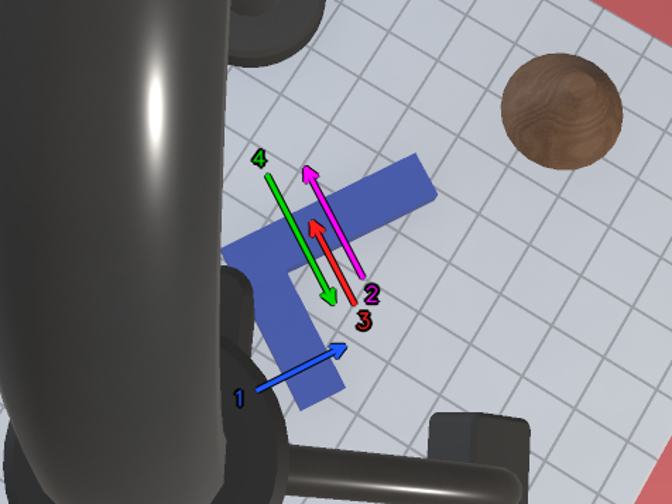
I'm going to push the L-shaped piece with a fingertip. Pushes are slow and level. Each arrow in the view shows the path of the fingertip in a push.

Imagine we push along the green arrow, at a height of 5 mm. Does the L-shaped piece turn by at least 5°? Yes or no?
No
